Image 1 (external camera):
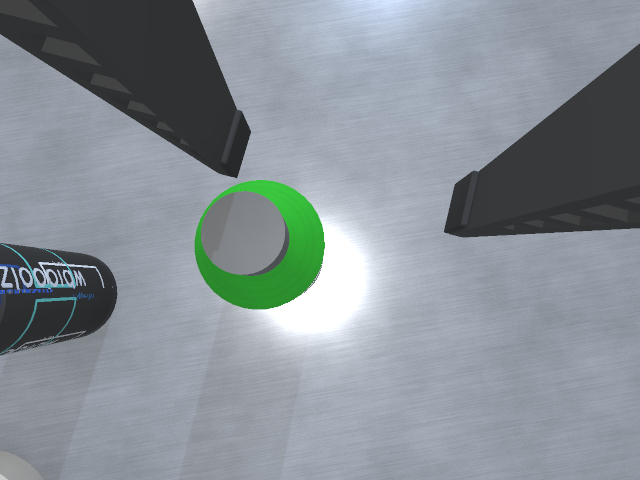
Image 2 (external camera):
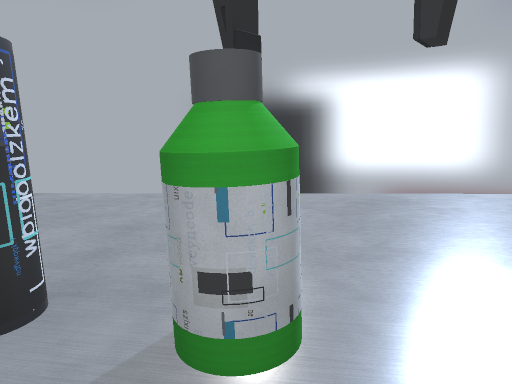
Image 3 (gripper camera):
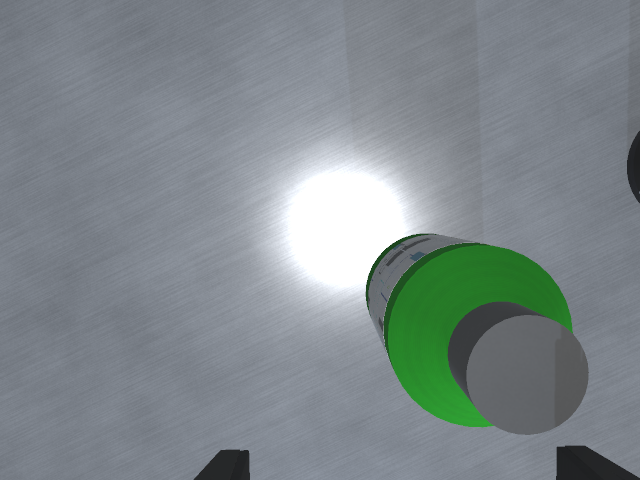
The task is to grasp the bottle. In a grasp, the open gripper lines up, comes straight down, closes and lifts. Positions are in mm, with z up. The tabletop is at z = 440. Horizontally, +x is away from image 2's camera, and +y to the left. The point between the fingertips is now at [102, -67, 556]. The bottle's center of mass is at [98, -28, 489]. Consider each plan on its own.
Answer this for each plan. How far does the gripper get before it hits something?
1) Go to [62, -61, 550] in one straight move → About 6 mm
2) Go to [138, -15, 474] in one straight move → About 70 mm
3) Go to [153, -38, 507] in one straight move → All the way
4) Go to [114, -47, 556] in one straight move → All the way
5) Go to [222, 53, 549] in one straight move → All the way
